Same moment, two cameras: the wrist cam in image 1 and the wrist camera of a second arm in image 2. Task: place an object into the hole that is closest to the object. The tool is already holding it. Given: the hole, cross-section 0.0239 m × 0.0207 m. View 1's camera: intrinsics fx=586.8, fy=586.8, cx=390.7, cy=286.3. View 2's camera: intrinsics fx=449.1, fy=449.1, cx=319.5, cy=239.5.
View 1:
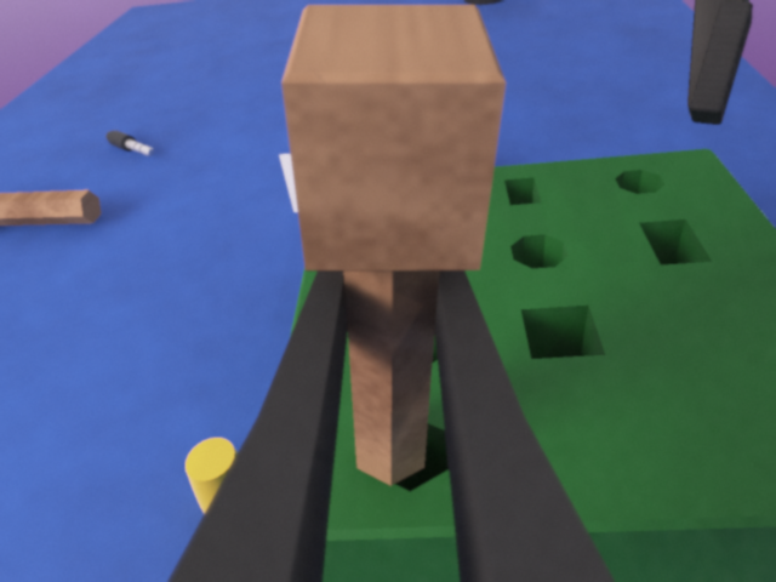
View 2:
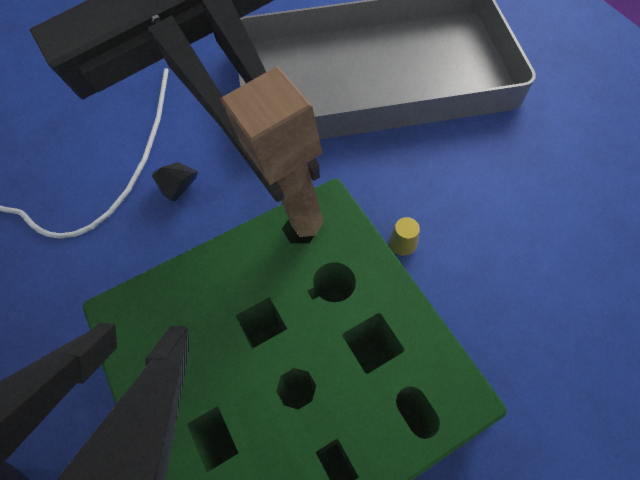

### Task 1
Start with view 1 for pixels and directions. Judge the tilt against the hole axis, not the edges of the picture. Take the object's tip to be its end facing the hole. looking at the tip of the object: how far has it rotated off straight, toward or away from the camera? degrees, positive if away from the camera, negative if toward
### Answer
+2°
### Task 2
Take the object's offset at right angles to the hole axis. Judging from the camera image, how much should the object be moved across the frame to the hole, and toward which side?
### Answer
5.2 mm toward the right
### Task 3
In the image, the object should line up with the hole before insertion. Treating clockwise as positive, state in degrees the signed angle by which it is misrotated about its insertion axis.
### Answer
-2°
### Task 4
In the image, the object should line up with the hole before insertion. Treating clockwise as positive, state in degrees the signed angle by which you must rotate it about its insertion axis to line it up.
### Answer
+2°
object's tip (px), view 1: [390, 450]
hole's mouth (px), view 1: [409, 451]
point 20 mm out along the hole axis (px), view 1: [402, 406]
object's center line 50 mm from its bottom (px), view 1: [391, 322]
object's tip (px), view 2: [307, 223]
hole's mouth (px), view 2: [300, 228]
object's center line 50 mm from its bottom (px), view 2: [292, 180]
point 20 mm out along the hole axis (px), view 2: [298, 212]
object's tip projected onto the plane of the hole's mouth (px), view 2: [307, 224]
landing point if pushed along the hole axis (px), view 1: [390, 453]
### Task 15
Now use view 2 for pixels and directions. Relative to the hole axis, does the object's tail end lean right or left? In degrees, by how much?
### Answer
left, 7°
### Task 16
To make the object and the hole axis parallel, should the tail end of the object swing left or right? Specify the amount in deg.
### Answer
right, 7°
